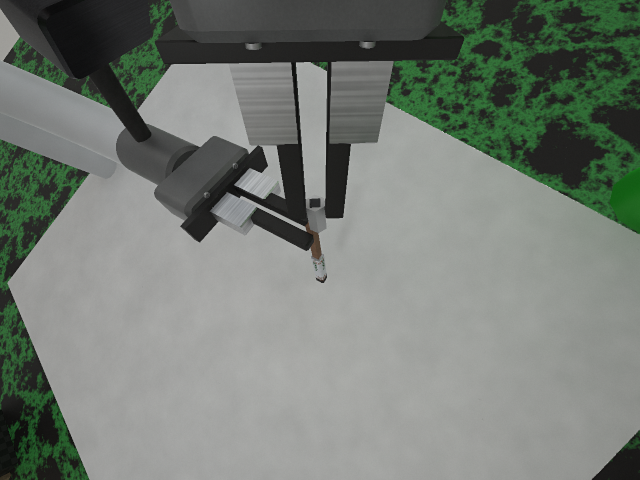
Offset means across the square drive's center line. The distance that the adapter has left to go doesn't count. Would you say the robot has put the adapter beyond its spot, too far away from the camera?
No
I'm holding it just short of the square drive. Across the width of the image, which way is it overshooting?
To the right.
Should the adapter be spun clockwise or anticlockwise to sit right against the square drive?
clockwise
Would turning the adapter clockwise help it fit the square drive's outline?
Yes.
